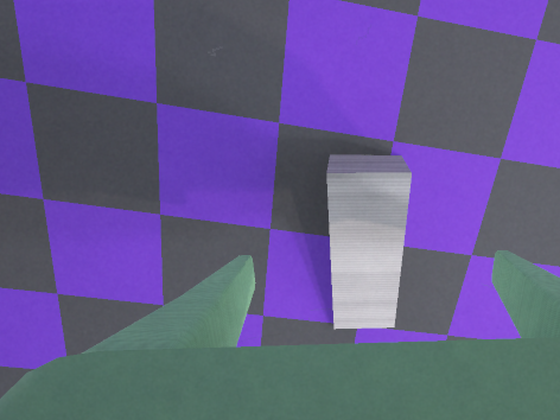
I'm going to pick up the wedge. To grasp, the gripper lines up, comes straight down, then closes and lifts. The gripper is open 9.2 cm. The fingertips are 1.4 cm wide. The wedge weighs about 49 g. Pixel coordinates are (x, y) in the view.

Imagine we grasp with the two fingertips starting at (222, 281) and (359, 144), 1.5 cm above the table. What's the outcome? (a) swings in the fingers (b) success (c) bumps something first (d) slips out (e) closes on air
d
